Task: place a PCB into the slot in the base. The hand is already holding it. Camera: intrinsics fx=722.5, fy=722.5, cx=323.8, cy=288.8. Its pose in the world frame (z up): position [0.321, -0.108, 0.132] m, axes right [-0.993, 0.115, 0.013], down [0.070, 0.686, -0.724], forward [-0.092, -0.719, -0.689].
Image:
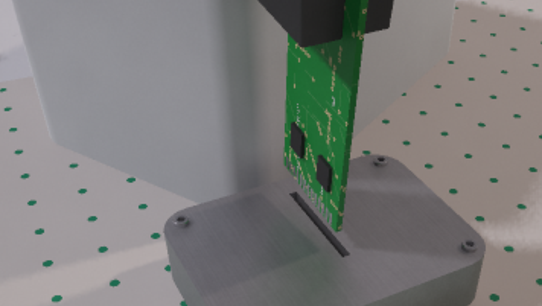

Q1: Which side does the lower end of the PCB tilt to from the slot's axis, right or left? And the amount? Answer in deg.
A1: 3° left
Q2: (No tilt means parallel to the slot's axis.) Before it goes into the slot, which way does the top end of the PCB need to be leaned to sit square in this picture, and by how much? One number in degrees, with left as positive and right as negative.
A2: 3°
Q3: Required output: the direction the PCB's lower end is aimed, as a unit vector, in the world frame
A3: [0.04, -0.08, -1.00]
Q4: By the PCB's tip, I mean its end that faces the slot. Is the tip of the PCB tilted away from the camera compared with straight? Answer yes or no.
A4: yes
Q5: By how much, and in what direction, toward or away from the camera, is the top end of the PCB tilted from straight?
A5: 4° toward the camera
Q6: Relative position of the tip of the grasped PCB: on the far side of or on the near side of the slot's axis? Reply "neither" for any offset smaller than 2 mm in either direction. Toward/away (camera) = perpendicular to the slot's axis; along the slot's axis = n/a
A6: Far side
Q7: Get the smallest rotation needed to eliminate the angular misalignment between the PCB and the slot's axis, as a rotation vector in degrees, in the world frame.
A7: [5, 3, 0]
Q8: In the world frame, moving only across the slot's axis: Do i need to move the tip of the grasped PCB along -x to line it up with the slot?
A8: Yes
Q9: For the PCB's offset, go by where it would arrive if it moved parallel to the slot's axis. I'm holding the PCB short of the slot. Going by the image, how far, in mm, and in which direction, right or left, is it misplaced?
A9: 1.8 mm, left
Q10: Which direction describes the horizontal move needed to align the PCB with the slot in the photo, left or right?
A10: Right
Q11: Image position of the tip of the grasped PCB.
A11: (311, 196)
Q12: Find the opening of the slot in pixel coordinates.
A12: (318, 222)
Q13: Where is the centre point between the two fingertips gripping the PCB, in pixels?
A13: (322, 12)
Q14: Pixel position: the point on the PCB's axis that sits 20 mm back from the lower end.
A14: (315, 132)
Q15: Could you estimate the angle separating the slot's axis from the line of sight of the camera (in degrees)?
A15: 52
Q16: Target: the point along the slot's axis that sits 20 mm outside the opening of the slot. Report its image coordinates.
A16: (318, 157)
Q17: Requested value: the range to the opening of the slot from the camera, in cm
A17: 18.8 cm
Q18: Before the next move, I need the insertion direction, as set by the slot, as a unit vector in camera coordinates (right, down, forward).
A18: [-0.01, 0.72, 0.69]
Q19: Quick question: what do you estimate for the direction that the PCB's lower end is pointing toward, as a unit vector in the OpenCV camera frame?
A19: [-0.07, 0.67, 0.74]
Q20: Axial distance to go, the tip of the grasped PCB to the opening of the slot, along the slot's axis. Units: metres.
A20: 0.0058 m
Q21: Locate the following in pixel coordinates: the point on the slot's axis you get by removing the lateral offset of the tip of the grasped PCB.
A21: (318, 204)
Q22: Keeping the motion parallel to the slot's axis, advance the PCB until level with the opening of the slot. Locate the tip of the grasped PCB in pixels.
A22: (311, 214)
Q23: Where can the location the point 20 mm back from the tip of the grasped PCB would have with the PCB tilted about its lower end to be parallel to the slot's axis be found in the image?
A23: (311, 128)
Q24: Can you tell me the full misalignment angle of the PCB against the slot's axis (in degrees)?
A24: 5
